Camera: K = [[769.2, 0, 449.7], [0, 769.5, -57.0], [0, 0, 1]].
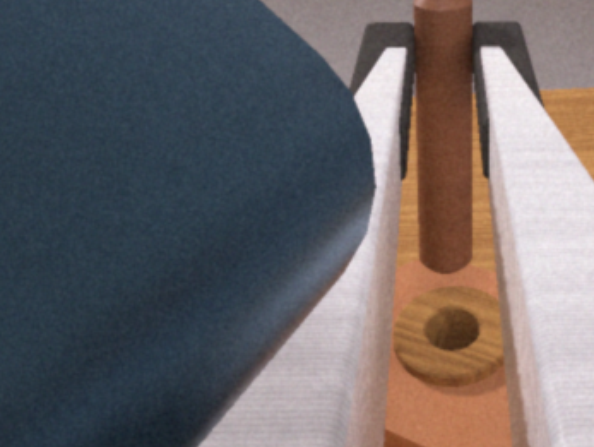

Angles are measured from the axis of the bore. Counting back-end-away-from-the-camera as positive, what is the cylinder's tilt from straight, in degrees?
1.6 degrees
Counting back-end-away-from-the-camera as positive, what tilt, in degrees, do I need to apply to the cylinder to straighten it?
-1.6 degrees
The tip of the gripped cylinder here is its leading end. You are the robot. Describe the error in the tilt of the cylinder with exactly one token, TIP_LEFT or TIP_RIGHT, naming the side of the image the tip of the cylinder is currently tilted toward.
TIP_LEFT
